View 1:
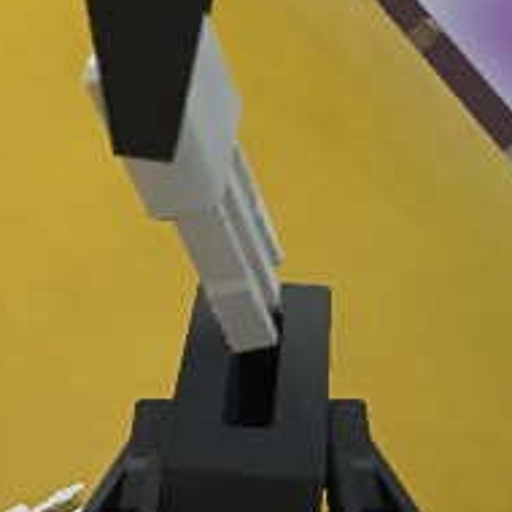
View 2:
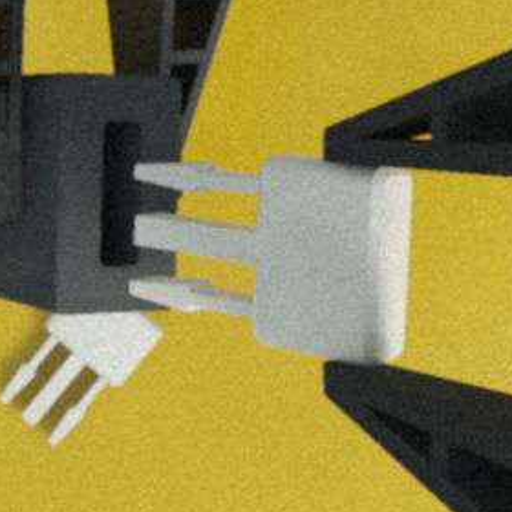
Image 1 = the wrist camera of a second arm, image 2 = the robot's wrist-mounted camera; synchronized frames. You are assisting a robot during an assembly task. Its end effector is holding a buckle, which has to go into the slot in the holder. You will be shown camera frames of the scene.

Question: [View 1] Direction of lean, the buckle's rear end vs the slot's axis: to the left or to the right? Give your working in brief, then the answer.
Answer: Tip at (259, 301)
20 mm back along its center line: (201, 164)
If it were straight, that would be at (260, 164)
The difference has a component of 59.1 px to the left
At about 9.3 px/mm, that's 59.1 / 9.3 = 6.4 mm
Its rear end leans asin(6.4 / 20) = 19° that way, so its tip points to the right
Answer: left

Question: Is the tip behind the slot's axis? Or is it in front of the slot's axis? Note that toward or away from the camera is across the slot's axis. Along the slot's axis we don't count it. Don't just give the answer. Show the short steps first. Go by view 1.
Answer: View 1: tip at (259, 301), slot at (254, 364)
View 2: tip at (145, 227), slot at (121, 193)
Let g be the gap along the axis, d the offset away from view 1's camera, and s the offset to the right in view 1
s ≈ 0.7 mm
In view 1 it looks 7.7 mm out along the axis: 0.67 g + 0.74 d = 7.7
In view 2 it looks 4.1 mm across the axis (down is positive): 0.98 d + 0.18 s = 4.1
Solving: g = 7.0 mm, d = 4.1 mm
Answer: behind

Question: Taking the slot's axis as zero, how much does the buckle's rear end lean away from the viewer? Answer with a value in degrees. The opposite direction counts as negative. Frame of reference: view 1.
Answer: +5

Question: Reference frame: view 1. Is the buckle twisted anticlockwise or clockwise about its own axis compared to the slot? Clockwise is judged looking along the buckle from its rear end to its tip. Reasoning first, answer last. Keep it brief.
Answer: Across its tip, its midline runs from (239, 306) to (280, 297)
Matched to the slot, that would run from (239, 305) to (280, 297)
So it's rolled about 2° anticlockwise
Answer: anticlockwise

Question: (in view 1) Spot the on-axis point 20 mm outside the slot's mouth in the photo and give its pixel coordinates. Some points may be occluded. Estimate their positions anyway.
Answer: (253, 239)

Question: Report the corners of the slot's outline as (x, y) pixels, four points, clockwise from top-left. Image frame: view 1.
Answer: (238, 309), (284, 312), (272, 429), (220, 425)

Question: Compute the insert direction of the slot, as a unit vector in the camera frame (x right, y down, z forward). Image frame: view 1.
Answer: [0.01, 0.75, 0.67]

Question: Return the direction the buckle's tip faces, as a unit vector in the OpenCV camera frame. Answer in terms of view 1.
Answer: [0.32, 0.76, 0.56]

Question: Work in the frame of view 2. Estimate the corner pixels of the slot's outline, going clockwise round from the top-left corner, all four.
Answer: (103, 120), (142, 121), (138, 266), (99, 267)

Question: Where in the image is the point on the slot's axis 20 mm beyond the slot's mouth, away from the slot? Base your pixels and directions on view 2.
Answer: (202, 202)

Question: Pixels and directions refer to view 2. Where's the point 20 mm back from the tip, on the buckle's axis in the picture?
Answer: (271, 247)

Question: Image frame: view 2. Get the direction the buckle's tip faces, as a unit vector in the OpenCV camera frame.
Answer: [-0.77, -0.07, 0.64]

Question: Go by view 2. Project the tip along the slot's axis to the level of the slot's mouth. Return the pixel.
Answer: (118, 224)

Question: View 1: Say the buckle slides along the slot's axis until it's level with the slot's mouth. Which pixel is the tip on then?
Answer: (259, 341)
